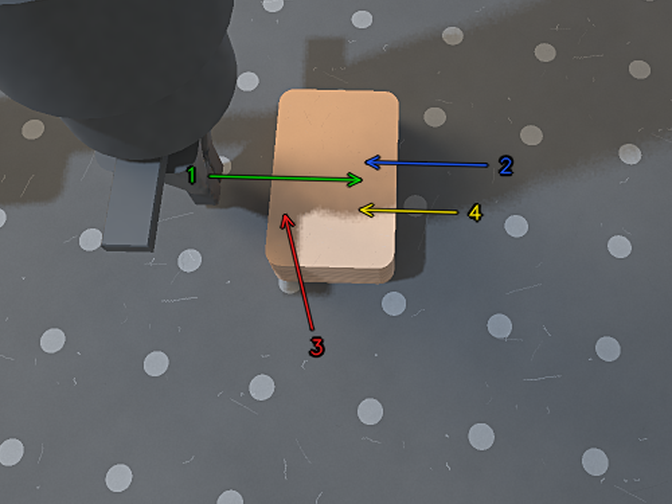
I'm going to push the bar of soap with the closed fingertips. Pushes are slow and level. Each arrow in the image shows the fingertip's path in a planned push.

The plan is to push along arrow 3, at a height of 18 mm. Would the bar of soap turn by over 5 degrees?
Yes
